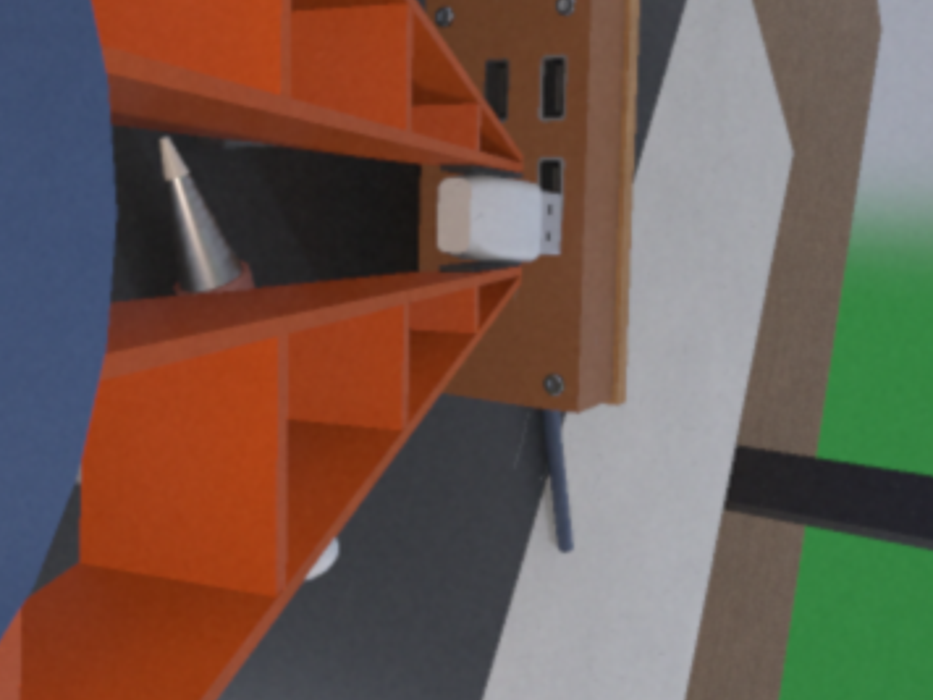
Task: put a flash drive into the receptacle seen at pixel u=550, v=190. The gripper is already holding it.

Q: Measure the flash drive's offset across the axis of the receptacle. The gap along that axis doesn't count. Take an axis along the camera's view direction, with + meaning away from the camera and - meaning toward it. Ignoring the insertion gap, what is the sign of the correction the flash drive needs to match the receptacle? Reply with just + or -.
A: +

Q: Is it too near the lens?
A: Yes

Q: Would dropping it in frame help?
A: No

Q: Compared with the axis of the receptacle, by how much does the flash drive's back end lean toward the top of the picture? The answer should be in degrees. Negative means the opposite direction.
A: 2

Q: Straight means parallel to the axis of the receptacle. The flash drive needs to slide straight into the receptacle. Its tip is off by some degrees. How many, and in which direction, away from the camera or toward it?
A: 2 degrees, away from the camera.

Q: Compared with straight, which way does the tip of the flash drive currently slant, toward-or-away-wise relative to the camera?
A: Away from the camera

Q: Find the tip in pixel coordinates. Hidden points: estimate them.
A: x=551, y=224

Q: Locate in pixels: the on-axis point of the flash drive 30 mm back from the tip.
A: x=477, y=217

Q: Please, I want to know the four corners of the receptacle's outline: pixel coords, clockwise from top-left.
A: x=540, y=160, x=561, y=160, x=559, y=220, x=538, y=219

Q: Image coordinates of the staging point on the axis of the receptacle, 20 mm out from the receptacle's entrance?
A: x=501, y=186

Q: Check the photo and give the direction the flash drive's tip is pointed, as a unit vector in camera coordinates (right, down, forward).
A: [0.48, 0.03, 0.88]

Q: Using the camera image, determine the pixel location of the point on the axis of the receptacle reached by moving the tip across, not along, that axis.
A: x=538, y=189

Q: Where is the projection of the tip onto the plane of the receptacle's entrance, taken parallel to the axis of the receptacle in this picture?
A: x=562, y=224

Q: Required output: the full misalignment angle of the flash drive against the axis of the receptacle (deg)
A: 3°
